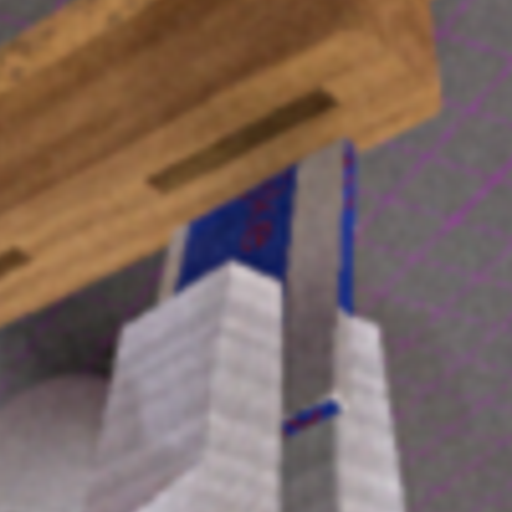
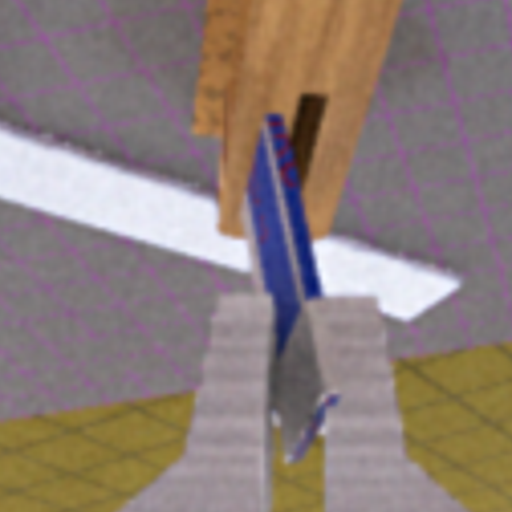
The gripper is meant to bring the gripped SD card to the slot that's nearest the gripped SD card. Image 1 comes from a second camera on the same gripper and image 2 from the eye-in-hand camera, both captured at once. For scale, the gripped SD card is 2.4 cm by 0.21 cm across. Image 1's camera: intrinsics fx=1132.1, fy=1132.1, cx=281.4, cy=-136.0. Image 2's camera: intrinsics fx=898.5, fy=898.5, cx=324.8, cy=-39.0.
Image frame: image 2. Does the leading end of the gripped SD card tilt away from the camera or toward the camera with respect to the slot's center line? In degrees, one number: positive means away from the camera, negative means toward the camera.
-6

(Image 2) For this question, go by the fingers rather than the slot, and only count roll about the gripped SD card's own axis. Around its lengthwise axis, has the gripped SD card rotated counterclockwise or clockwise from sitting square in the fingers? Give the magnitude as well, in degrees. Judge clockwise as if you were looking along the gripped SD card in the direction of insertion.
11° clockwise

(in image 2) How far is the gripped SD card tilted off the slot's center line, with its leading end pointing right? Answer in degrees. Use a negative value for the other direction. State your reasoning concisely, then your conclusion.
Leading end at x=259, y=164
30 mm back along its center line: x=309, y=410
If it were straight, that would be at x=255, y=406
The difference has a component of 54.1 px right
At about 9.48 px/mm, that's 54.1 / 9.48 = 5.7 mm
Its back end leans asin(5.7 / 30) = 11° that way, so its leading end points left
So: -11

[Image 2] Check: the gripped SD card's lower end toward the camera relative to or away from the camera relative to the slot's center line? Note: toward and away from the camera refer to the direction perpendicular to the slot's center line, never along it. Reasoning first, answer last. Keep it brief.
Image 2: leading end at x=259, y=164, slot at x=299, y=155
Image 1: leading end at x=262, y=189, slot at x=238, y=143
Let g be the gap along the axis, d the offset away from image 2's camera, and s the offset to the right in image 2
s ≈ -5.2 mm
In image 2 it looks 1.0 mm out along the axis: 0.81 g + 0.58 d + 0.02 s = 1.0
In image 1 it looks 4.8 mm out along the axis: 0.79 g - 0.47 d - 0.39 s = 4.8
Solving: g = 2.5 mm, d = -1.6 mm
So: toward

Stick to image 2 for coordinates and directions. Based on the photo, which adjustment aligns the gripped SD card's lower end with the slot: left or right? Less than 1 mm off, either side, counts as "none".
right

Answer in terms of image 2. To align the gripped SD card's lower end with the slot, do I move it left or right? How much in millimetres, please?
5.2 mm right
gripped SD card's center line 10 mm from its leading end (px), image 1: x=253, y=258
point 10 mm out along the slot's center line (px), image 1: x=234, y=223
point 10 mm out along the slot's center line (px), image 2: x=301, y=222
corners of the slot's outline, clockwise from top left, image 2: x=300, y=93, x=329, y=95, x=298, y=209, x=273, y=208
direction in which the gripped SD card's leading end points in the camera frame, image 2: [-0.22, -0.74, 0.64]
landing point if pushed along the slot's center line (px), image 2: x=260, y=148
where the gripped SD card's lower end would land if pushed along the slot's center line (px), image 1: x=263, y=170

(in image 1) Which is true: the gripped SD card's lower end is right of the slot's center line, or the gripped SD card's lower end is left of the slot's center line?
right

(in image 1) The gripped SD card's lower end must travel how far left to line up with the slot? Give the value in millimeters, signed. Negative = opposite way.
2.8
